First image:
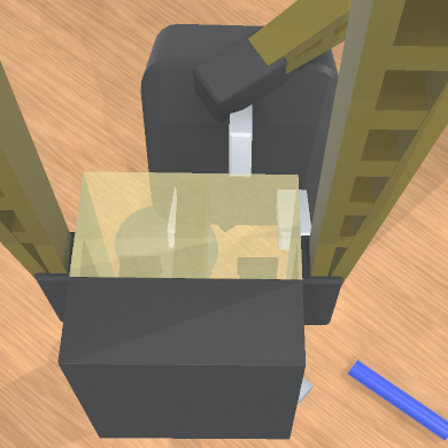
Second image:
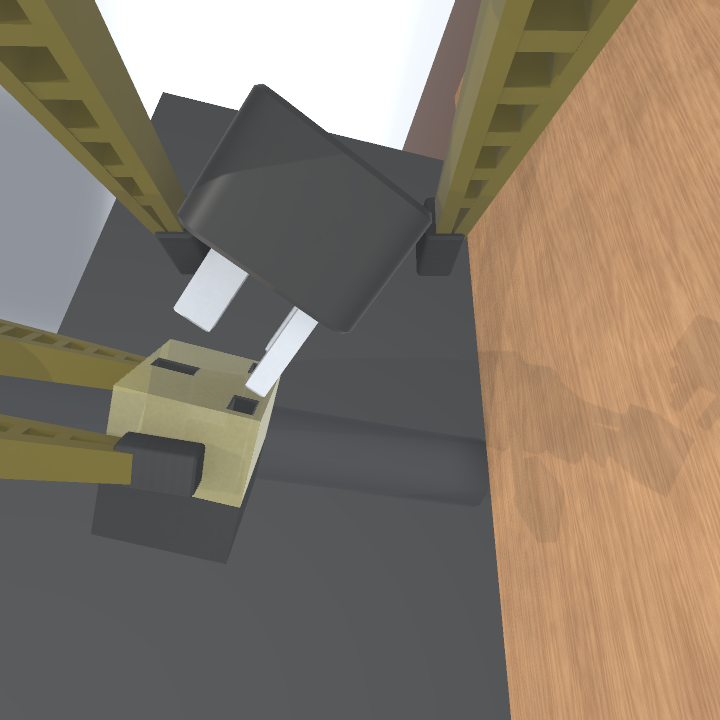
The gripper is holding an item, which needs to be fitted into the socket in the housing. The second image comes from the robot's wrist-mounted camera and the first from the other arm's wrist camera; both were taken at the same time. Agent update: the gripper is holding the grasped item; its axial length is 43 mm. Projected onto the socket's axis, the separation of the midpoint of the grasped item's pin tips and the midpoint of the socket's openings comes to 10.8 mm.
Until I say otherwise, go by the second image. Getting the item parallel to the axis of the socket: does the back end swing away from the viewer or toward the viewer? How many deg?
Away, 4 degrees

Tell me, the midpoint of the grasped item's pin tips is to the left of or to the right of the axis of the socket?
Right

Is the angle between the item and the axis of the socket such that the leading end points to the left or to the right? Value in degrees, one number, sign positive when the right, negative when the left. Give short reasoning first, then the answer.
Leading end at x=225, y=341
30 mm back along its center line: x=311, y=214
If it were straight, that would be at x=258, y=188
The difference has a component of 57.0 px to the right
At about 5.53 px/mm, that's 57.0 / 5.53 = 10.3 mm
Its back end leans asin(10.3 / 30) = 20° that way, so its leading end points to the left
Answer: -20

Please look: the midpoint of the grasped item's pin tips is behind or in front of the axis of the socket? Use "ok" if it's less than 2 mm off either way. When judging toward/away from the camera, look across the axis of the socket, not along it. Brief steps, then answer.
The second image: leading end at x=225, y=341, socket at x=210, y=375
The first image: leading end at x=239, y=196, socket at x=196, y=232
Let g be the gap along the axis, d the offset away from the second image's camera, and s the offset to the right in the second image
s ≈ 1.7 mm
In the second image it looks 7.2 mm out along the axis: 0.93 g + 0.37 d = 7.2
In the first image it looks 7.8 mm across the axis (right is positive): -1.0 d - 0.08 s = 7.8
Solving: g = 10.9 mm, d = -7.9 mm
Answer: In front
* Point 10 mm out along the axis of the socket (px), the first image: x=198, y=187
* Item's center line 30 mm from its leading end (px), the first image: x=241, y=129
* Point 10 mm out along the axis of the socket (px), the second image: x=219, y=331
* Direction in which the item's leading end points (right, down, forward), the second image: [-0.59, 0.77, 0.24]
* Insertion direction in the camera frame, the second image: [-0.27, 0.92, 0.28]
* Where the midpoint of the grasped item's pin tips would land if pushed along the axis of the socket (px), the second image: x=215, y=390
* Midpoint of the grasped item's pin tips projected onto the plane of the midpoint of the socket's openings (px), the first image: x=239, y=243
